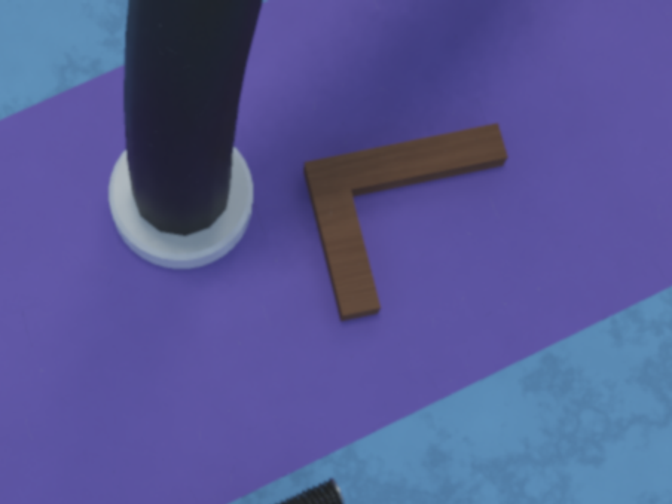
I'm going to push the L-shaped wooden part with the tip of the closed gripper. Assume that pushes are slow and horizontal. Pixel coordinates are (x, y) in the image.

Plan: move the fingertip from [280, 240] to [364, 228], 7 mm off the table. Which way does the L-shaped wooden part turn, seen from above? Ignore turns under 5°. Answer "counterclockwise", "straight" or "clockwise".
counterclockwise
